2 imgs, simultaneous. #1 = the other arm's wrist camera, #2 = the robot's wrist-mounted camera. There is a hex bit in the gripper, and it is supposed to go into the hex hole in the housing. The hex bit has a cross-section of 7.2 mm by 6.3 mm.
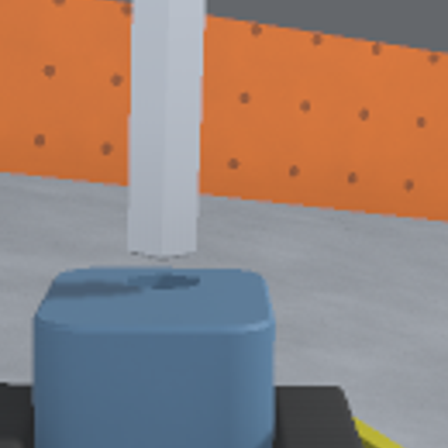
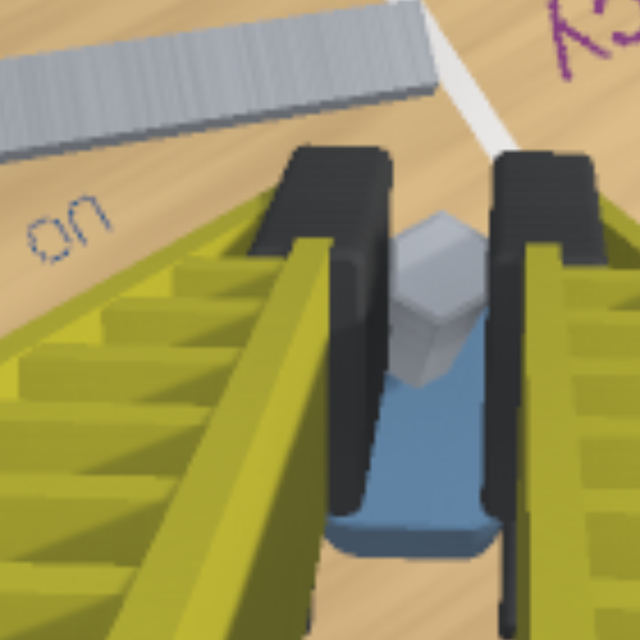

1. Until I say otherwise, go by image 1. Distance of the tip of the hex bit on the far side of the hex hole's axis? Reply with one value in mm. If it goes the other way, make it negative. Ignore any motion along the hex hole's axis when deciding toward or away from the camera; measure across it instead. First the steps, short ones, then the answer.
Image 1: tip at [161, 249], hex hole at [162, 281]
Image 2: tip at [417, 353], hex hole at [418, 338]
Let g be the gap along the axis, d the offset away from image 1's camera, and s the offset to the right in image 1
s ≈ -0.1 mm
In image 1 it looks 3.0 mm out along the axis: 0.98 g + 0.19 d = 3.0
In image 2 it looks -1.5 mm out along the axis: 0.23 g + 0.97 d - 0.03 s = -1.5
Solving: g = 3.5 mm, d = -2.4 mm
Final answer: -2.4
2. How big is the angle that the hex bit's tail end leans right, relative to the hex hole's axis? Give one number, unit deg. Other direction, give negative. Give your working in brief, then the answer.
Tip at [161, 249]
10 mm back along its center line: [164, 144]
If it were straight, that would be at [161, 141]
The difference has a component of 2.9 px right
At about 10.99 px/mm, that's 2.9 / 10.99 = 0.3 mm
Its tail end leans asin(0.3 / 10) = 2° that way, so its tip points left
Final answer: 2
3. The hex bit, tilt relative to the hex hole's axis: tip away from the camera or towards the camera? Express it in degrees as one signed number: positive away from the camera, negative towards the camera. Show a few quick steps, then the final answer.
If it were straight, the hex bit would be seen about 80° from end-on
It's seen about 71° from end-on
Its tail end leans 80 - 71 = 9° towards the camera, so its tip points away from the camera
Final answer: 9
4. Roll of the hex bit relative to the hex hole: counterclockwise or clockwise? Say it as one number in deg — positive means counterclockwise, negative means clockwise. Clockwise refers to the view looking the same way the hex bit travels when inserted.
1
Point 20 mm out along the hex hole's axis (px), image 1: [162, 68]
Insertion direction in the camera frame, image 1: [-0.01, 0.98, 0.22]
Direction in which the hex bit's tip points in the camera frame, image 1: [-0.04, 0.93, 0.36]
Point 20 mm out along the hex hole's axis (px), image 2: [417, 289]
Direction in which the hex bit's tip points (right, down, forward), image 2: [-0.07, 0.21, 0.97]
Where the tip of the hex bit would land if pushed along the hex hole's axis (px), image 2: [417, 361]
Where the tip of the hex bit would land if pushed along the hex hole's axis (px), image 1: [161, 286]
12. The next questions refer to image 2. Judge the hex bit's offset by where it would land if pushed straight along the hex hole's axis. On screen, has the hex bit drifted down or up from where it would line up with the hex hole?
Down
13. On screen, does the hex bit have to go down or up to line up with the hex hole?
Up
